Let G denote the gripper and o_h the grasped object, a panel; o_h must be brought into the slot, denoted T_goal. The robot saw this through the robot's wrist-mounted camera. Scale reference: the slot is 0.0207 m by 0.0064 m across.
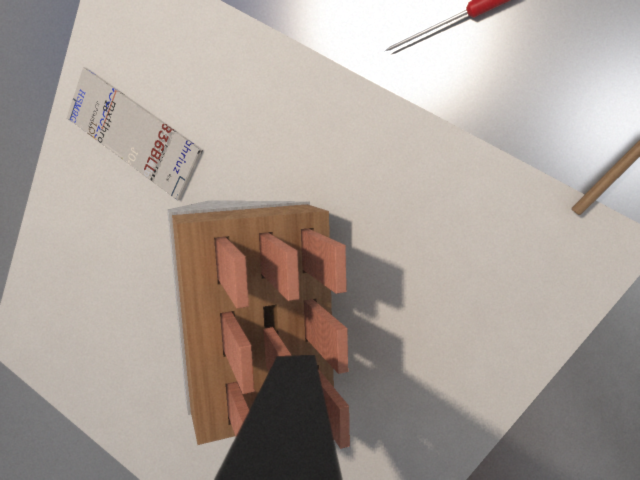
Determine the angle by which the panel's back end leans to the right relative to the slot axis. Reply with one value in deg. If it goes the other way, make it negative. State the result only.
0.0
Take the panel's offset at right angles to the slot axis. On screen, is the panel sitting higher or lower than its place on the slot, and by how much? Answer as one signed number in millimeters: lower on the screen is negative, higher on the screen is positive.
-8.4 mm
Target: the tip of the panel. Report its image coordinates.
(269, 346)
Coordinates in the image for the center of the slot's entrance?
(271, 327)
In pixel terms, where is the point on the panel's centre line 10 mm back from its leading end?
(275, 356)
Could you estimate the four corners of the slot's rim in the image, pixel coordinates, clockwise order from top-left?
(263, 306), (276, 304), (279, 346), (265, 349)
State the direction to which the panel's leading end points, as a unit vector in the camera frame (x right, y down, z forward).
[-0.34, -0.23, 0.91]
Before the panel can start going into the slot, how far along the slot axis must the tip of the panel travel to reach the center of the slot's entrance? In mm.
2.3 mm
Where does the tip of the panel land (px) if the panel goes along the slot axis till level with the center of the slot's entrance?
(268, 344)
